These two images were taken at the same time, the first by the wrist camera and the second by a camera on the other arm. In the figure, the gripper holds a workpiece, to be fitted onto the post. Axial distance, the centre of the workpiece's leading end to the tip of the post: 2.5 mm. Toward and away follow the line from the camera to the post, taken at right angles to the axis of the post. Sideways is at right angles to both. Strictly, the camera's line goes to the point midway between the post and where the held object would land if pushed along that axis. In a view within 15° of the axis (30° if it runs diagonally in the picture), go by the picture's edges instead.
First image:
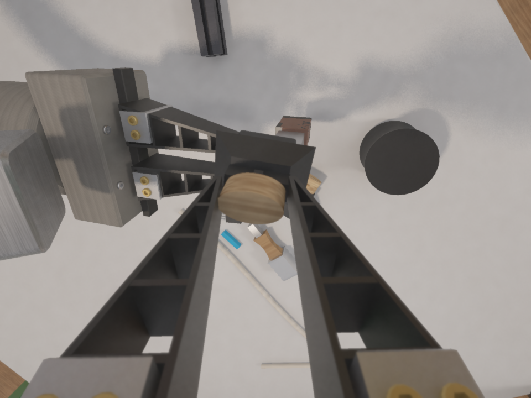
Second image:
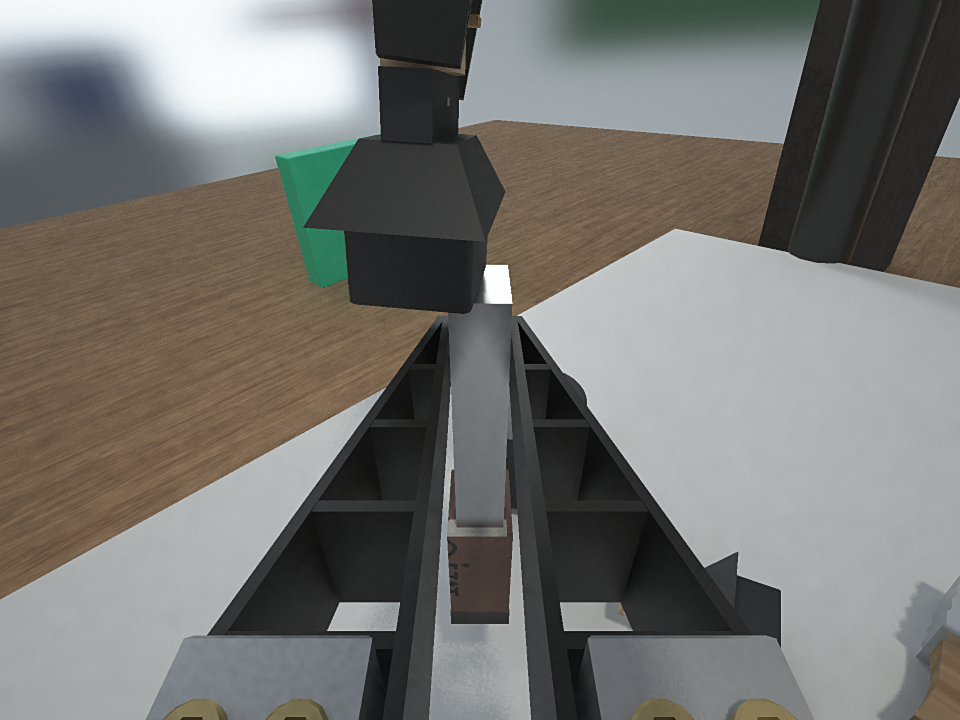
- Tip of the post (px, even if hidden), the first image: (276, 173)
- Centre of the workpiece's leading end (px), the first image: (265, 154)
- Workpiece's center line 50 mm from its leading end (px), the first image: (250, 205)
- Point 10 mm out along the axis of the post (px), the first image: (272, 181)
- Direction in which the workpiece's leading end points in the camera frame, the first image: [0.11, -0.51, 0.86]
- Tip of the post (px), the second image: (479, 282)
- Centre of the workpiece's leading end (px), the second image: (425, 283)
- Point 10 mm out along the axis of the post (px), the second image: (479, 236)
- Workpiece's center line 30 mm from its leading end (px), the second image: (424, 116)
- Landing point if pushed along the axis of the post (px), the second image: (425, 294)
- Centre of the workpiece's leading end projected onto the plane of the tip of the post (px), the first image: (266, 153)
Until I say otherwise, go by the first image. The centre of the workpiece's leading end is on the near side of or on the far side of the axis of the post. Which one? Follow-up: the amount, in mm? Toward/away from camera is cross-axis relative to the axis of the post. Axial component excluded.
Near side, 7.8 mm
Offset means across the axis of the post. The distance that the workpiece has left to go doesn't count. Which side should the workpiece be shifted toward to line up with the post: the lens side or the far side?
the far side
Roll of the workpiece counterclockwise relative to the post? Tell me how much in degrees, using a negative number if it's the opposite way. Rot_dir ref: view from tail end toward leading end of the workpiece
-6
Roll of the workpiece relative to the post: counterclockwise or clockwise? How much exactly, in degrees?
Clockwise, 6 degrees
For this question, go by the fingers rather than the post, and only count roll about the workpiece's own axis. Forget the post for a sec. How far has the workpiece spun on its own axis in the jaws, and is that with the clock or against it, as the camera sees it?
7 degrees with the clock
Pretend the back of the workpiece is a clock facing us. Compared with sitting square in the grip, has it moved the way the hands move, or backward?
It has moved the way the hands move, 7°.
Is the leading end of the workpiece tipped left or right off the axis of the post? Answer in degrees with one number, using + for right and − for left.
-6
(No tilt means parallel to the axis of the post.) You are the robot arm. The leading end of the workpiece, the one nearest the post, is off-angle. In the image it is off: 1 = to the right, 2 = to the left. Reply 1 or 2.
2
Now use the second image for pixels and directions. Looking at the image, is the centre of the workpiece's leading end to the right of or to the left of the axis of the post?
Left
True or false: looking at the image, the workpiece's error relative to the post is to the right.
False
